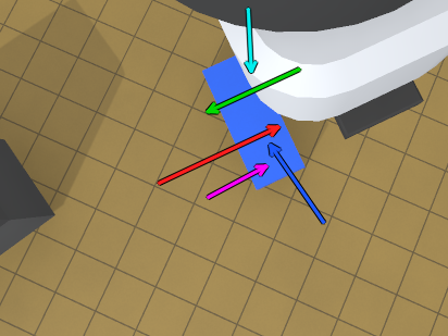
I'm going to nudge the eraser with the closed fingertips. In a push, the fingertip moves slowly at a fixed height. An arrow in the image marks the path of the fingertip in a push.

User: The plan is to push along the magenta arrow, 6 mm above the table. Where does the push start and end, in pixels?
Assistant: From (208, 197) to (265, 166)

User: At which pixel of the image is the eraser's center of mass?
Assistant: (254, 119)

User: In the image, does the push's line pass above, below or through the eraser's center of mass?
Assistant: Below it

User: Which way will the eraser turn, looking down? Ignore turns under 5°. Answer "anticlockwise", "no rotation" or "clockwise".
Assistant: anticlockwise
